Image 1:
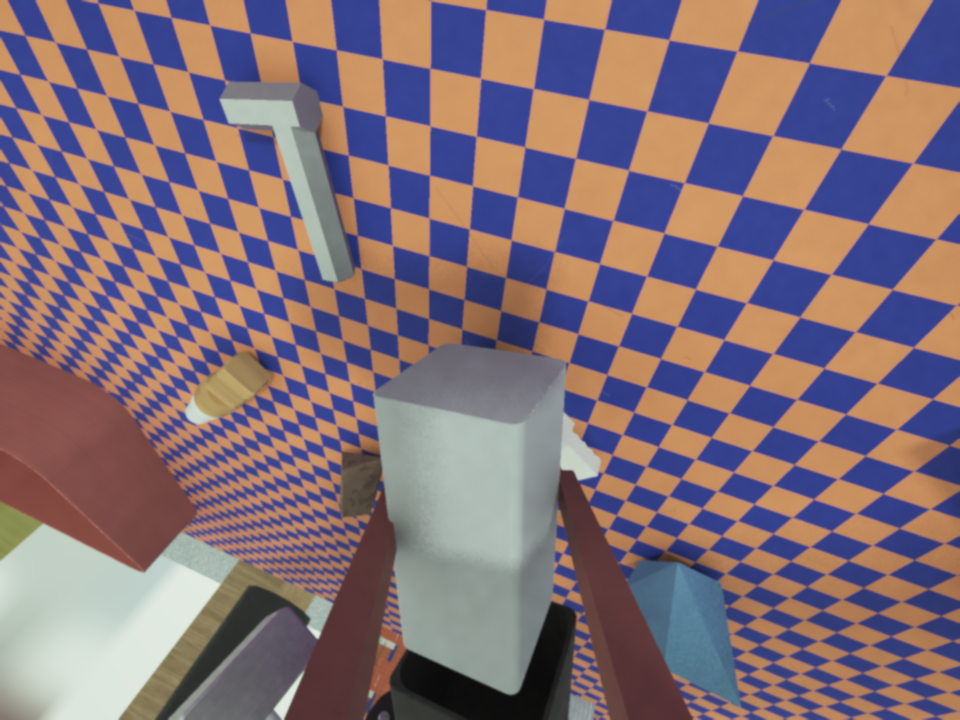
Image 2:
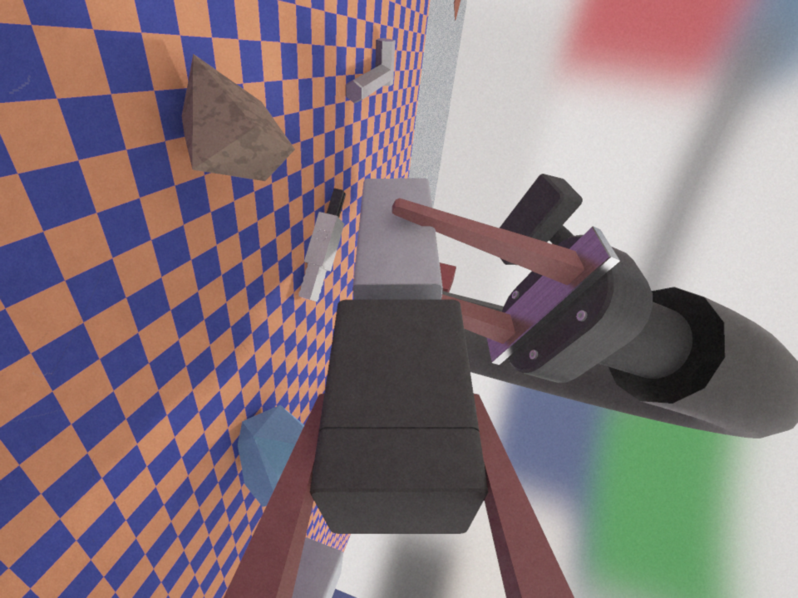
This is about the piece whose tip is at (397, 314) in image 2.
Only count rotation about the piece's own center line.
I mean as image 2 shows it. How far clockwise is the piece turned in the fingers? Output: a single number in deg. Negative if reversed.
-25
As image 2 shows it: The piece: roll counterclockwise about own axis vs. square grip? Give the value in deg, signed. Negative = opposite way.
25
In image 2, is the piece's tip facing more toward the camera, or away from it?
toward
